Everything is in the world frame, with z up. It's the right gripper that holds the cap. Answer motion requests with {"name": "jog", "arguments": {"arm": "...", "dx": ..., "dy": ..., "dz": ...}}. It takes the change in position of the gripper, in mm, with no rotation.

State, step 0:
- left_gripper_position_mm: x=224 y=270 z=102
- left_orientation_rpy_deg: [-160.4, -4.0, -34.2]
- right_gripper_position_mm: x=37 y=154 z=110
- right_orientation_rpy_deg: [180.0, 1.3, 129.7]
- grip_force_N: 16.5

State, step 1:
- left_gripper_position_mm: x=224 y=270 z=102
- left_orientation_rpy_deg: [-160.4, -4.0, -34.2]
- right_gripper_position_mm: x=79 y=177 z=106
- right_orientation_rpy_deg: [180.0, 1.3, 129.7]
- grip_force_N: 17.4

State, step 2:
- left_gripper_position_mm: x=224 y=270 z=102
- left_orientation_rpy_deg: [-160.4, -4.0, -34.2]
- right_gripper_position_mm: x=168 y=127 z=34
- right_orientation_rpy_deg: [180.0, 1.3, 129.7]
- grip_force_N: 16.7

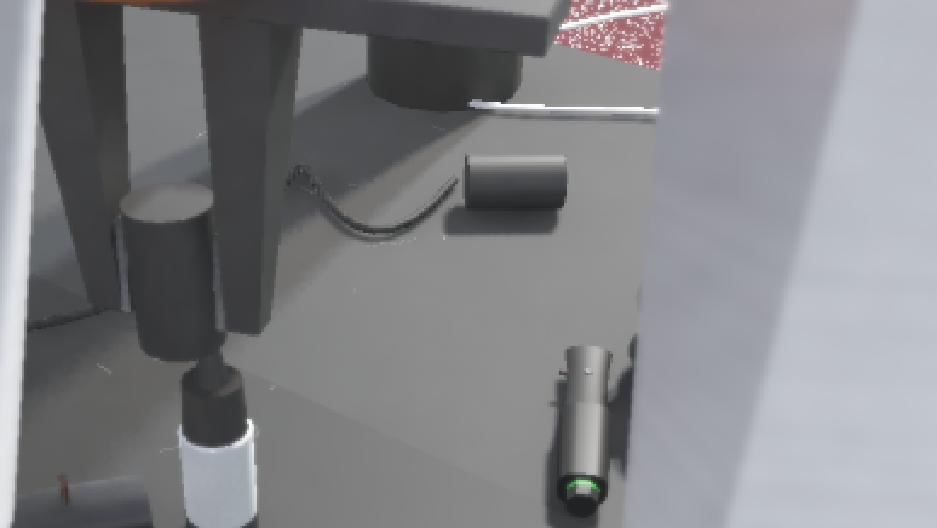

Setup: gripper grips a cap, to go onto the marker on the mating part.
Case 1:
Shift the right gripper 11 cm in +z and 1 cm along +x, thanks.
{"name": "jog", "arguments": {"arm": "right", "dx": 10, "dy": 0, "dz": 110}}
